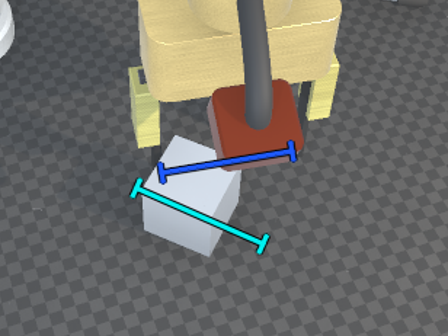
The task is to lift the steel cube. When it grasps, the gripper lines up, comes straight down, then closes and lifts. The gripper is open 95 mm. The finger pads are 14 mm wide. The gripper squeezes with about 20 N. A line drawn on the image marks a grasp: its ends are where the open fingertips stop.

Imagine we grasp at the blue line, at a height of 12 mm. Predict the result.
A finger catches its edge, and pushes it aside.
